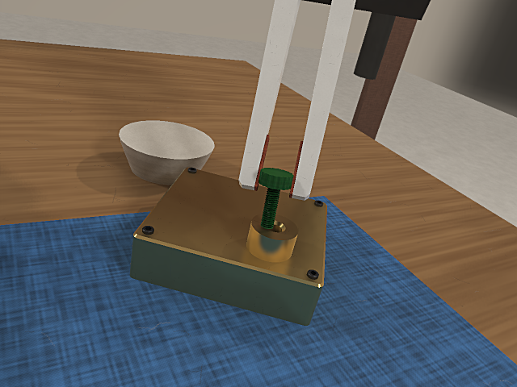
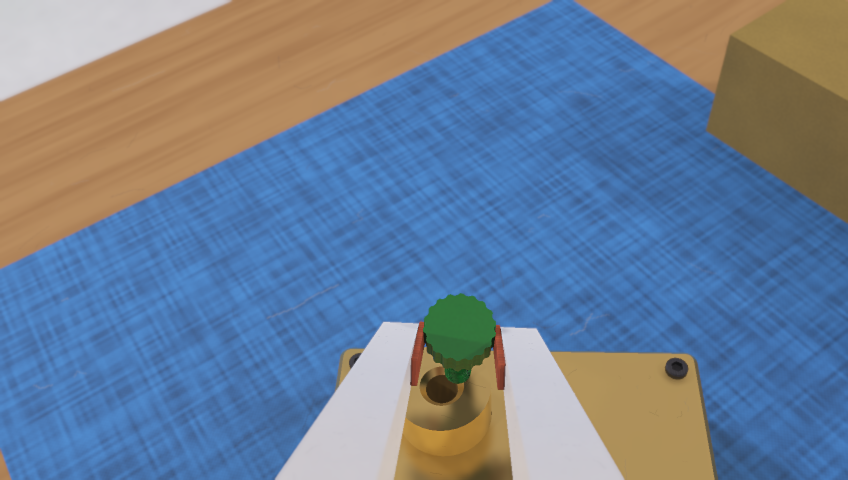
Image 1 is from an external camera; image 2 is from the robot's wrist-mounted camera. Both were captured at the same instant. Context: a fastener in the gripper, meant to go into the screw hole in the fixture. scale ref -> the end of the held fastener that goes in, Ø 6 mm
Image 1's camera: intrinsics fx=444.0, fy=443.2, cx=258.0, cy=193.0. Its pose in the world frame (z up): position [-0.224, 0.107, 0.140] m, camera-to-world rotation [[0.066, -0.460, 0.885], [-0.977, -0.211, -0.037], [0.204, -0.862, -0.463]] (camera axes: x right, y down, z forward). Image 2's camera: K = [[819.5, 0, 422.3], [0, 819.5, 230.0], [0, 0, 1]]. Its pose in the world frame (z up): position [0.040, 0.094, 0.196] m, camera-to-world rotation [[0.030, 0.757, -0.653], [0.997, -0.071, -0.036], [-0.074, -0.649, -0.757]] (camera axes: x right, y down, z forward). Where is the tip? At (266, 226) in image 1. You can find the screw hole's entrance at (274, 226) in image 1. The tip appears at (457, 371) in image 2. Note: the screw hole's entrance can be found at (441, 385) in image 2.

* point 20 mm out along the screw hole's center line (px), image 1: (285, 187)
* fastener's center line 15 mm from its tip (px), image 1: (272, 195)
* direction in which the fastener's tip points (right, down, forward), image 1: [-0.17, 0.94, 0.29]
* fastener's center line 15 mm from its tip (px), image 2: (458, 346)
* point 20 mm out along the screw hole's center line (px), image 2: (436, 335)
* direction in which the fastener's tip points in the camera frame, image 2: [0.02, 0.50, 0.87]
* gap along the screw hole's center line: 0.7 mm
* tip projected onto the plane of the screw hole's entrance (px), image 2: (458, 373)
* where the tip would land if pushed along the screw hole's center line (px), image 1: (266, 227)

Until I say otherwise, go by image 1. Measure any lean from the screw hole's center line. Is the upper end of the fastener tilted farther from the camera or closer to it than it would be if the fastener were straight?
farther

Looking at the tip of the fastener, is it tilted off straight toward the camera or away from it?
Toward

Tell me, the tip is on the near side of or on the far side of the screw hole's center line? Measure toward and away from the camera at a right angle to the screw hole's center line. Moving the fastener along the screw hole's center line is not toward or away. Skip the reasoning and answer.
near side

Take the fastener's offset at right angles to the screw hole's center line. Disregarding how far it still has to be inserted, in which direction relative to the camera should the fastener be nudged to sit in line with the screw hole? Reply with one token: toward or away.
away

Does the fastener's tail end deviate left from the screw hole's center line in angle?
yes

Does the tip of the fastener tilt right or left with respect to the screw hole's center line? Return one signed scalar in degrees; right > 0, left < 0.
3

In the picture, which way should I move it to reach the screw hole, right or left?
right

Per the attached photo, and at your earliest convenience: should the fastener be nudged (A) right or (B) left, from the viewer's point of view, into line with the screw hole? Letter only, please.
A

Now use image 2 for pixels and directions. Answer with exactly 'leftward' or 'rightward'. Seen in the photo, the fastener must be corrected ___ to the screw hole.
leftward

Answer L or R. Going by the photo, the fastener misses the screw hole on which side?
R

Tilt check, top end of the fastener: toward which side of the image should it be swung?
Left
